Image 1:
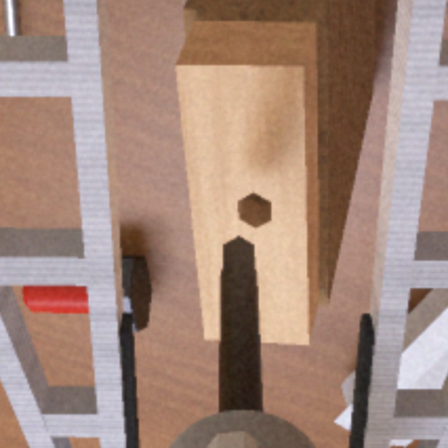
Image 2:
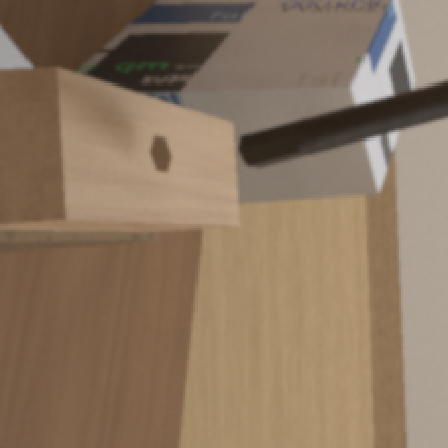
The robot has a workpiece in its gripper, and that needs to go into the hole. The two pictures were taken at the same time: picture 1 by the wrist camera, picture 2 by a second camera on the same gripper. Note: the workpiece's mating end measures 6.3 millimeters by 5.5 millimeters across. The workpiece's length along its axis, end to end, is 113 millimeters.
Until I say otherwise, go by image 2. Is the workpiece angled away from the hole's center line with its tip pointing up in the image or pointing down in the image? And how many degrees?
down, 12 deg

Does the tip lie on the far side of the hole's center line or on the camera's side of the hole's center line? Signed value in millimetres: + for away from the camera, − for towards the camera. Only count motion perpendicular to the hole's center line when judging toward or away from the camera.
0

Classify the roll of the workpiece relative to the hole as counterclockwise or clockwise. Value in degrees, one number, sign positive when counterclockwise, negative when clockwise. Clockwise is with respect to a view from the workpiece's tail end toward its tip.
-4

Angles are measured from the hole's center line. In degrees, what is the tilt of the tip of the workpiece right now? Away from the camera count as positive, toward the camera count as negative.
+9°

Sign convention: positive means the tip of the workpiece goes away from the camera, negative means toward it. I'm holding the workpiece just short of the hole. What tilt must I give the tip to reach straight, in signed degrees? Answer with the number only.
-9
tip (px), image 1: (238, 252)
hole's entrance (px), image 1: (254, 210)
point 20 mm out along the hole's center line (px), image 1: (235, 275)
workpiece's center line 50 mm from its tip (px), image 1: (240, 393)
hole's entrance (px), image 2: (161, 154)
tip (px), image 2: (247, 152)
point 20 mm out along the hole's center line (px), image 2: (290, 147)
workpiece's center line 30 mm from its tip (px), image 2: (415, 107)
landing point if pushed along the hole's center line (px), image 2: (160, 157)
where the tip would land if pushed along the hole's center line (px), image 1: (251, 210)
